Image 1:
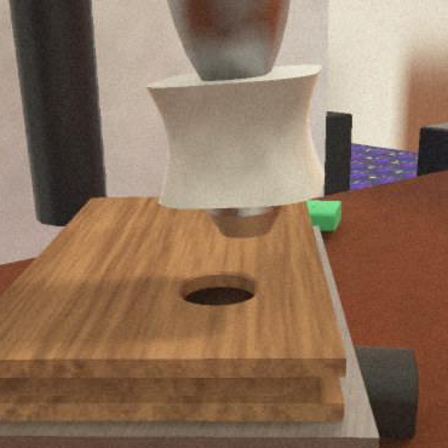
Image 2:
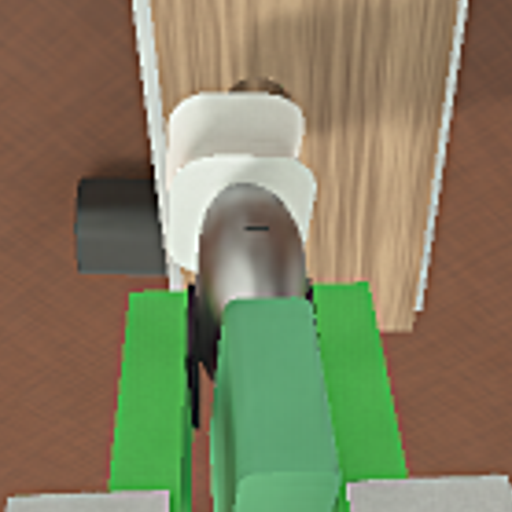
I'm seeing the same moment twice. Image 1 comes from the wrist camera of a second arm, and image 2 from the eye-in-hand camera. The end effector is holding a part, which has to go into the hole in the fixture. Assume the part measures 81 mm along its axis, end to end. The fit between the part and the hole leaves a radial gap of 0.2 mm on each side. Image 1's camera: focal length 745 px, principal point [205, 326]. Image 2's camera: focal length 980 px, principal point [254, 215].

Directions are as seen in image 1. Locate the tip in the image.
[247, 229]
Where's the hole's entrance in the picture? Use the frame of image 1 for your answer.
[218, 287]
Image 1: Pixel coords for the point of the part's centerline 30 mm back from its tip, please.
[234, 21]
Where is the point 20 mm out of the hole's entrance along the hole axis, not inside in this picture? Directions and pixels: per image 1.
[215, 168]
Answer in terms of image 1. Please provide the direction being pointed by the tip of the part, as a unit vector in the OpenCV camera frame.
[0.08, 0.92, 0.38]
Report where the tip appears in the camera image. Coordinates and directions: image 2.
[230, 130]
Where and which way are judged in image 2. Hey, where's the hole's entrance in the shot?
[257, 113]
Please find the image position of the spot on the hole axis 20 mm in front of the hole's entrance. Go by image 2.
[261, 182]
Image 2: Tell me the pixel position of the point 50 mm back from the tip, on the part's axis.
[254, 348]
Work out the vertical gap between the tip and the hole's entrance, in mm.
11.5 mm
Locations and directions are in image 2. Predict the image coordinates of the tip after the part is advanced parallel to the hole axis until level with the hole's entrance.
[229, 92]
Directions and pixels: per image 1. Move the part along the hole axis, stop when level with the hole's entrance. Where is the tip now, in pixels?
[248, 298]
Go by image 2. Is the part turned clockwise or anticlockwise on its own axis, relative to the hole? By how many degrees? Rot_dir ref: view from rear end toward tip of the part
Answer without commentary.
clockwise, 7.0 degrees
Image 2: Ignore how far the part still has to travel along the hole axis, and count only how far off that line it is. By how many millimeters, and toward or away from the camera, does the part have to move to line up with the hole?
5.5 mm away from the camera.
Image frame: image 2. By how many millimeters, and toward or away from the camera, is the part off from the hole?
5.5 mm toward the camera.
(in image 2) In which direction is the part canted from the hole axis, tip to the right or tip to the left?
left
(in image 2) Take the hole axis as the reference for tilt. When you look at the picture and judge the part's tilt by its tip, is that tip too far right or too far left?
The tip is too far left.
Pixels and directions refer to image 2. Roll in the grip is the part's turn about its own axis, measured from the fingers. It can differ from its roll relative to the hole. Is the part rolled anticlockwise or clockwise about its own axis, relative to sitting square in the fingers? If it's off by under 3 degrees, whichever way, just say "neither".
clockwise
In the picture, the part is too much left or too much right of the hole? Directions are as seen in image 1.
Too much right
